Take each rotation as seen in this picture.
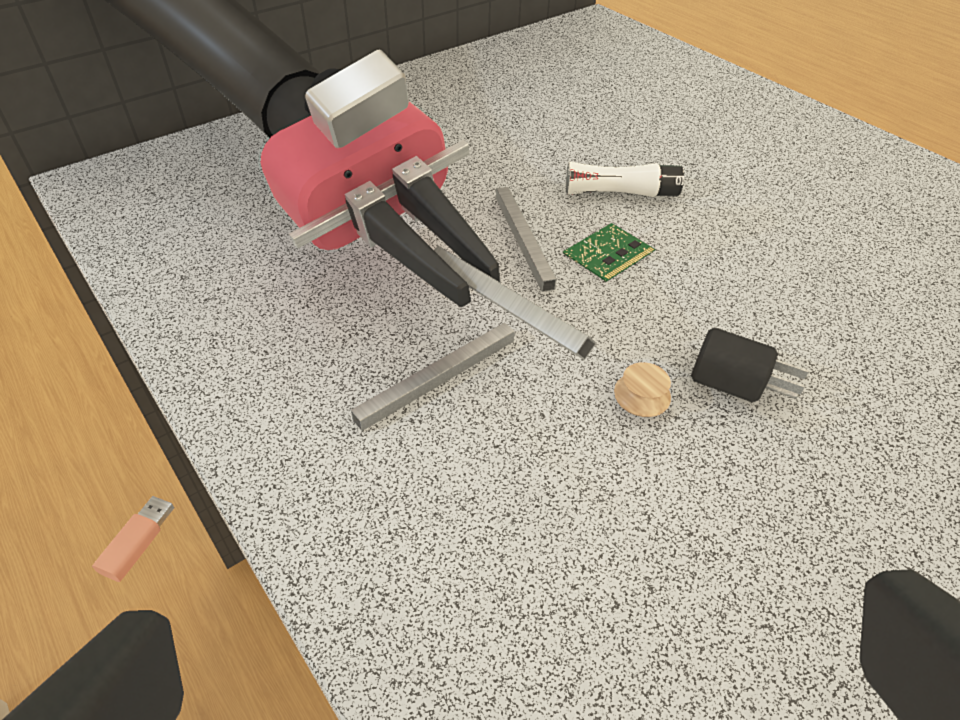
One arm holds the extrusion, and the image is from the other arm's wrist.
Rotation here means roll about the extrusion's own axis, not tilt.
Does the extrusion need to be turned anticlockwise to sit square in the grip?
no
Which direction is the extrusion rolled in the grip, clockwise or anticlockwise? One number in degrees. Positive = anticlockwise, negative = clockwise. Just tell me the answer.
28.8
